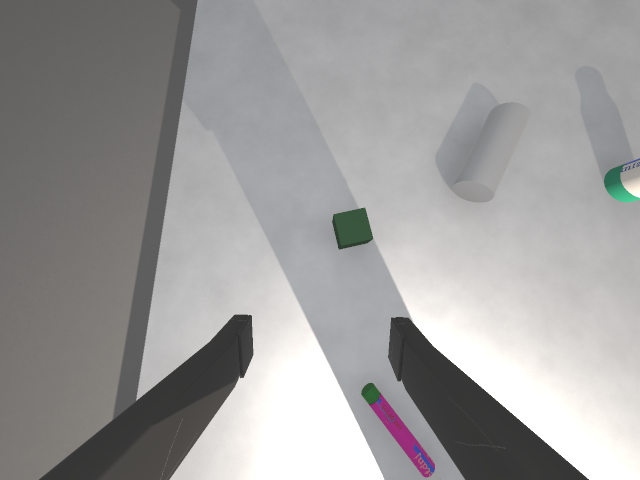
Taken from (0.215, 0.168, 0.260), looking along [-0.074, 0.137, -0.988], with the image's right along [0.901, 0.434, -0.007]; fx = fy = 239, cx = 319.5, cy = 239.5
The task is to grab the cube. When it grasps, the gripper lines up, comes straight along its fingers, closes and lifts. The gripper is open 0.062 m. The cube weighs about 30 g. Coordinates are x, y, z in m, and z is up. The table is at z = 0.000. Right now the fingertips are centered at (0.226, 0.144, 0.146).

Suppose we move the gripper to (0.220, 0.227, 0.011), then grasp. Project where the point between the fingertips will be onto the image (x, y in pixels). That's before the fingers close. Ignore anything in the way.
(349, 229)

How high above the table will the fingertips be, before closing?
0.011 m

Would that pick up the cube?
Yes

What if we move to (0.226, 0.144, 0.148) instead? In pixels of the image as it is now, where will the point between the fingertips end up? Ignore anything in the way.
(320, 337)

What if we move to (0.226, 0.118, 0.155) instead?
(292, 402)

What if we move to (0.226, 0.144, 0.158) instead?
(320, 343)

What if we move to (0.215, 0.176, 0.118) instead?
(327, 264)
